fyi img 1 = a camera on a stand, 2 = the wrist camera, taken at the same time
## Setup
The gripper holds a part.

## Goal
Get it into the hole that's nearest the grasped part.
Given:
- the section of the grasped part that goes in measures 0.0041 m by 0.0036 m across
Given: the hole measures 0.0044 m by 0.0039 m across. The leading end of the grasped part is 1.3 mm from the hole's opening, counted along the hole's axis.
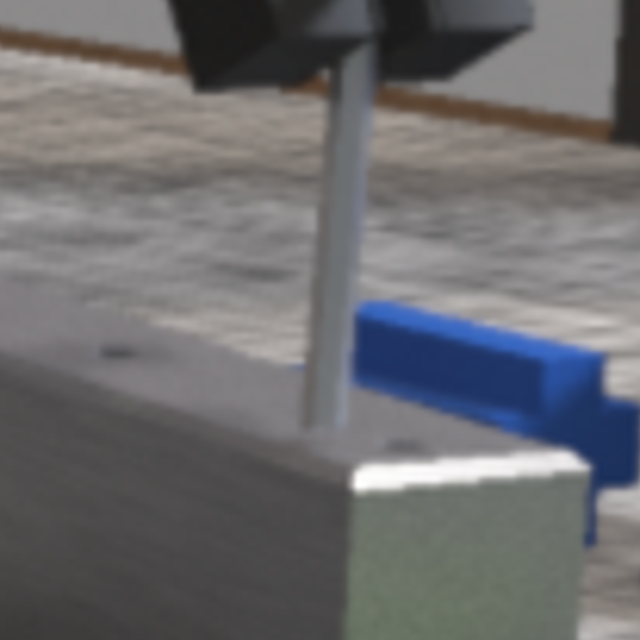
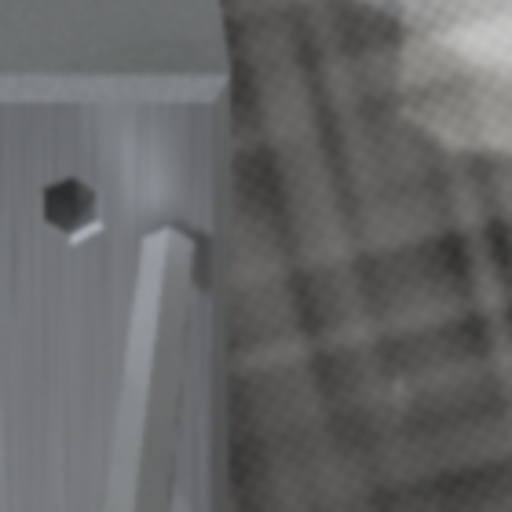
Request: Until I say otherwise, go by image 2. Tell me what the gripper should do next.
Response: Swing the part's rear end 6° right and 6° toward the camera, pivoting on its tip. Shift the part 7 mm left and 2 mm toward the camera. Then push it straight in.
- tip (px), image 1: [322, 430]
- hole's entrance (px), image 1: [401, 444]
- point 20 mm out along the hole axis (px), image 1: [414, 220]
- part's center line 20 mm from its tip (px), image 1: [341, 202]
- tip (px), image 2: [168, 250]
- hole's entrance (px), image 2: [70, 209]
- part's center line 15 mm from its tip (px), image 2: [151, 396]
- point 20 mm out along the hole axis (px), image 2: [63, 375]
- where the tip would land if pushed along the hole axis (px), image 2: [168, 240]
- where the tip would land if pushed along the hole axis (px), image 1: [321, 445]
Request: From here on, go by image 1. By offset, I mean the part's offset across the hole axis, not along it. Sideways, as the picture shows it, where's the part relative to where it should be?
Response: Too far left
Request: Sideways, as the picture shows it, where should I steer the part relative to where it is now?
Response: Further right
